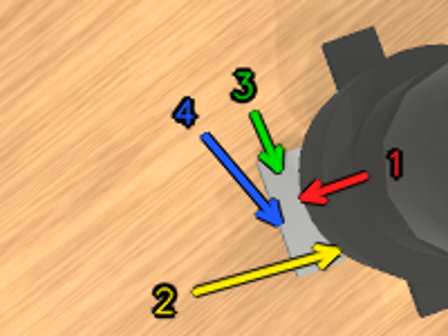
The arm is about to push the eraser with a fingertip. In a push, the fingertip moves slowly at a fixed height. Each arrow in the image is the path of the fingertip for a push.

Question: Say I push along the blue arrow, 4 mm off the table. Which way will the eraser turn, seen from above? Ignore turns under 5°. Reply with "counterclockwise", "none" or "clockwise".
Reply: none
